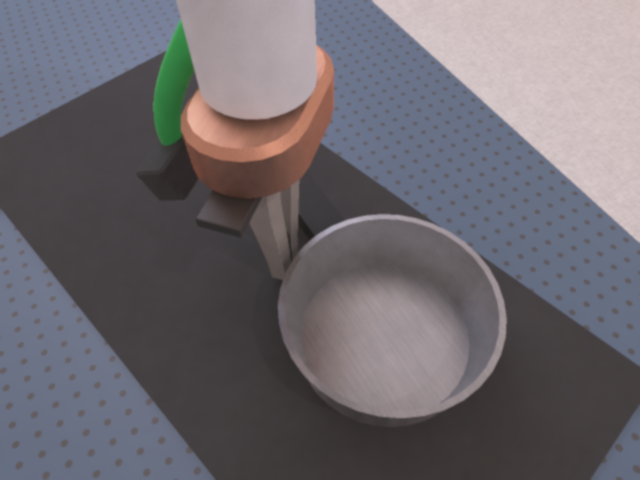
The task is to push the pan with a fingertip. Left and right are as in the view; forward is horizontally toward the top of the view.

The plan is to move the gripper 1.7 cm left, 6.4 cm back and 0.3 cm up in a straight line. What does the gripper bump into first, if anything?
Nothing
